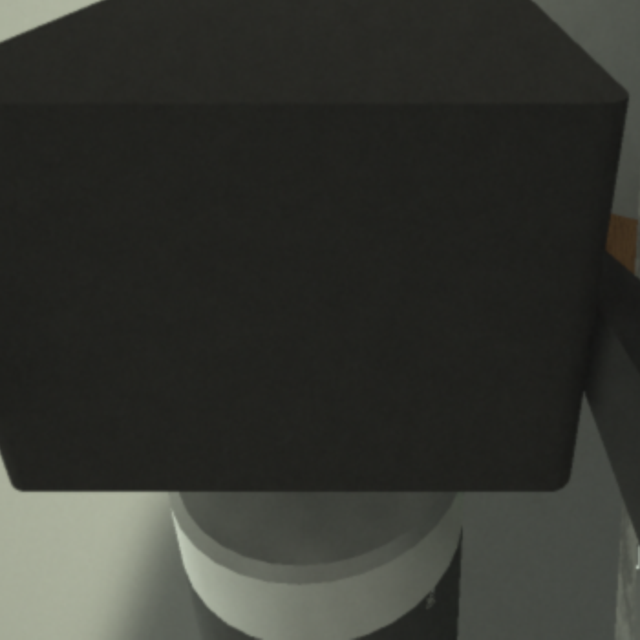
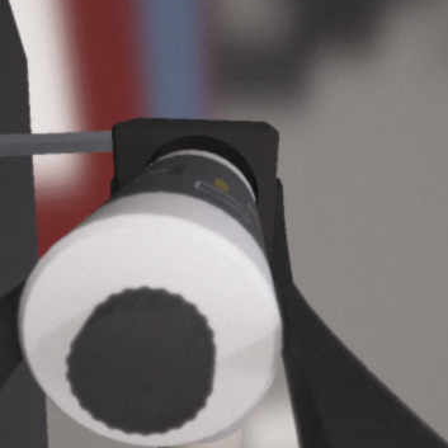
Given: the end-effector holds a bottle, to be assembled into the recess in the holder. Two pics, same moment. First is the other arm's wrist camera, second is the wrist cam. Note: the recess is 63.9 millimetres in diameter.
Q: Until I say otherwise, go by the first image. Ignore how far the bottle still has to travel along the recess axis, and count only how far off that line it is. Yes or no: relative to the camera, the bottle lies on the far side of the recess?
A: No
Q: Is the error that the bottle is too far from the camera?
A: No
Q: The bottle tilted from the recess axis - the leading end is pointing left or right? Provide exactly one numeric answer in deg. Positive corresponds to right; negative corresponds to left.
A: 0
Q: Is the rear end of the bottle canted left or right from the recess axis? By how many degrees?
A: 0°
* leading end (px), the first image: (319, 438)
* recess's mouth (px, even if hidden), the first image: (310, 342)
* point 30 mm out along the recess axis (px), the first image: (319, 452)
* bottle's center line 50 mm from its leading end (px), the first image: (331, 591)
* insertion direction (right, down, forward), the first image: [0.00, -0.90, -0.44]
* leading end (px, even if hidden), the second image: (193, 215)
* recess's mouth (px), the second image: (198, 198)
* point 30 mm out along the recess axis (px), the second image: (194, 211)
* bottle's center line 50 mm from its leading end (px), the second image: (183, 246)
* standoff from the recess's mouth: 22.2 mm
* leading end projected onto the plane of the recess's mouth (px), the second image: (196, 205)
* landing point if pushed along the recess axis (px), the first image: (312, 353)
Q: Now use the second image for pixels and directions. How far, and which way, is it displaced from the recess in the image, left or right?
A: 0.9 mm left
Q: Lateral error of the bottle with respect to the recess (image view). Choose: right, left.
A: Left
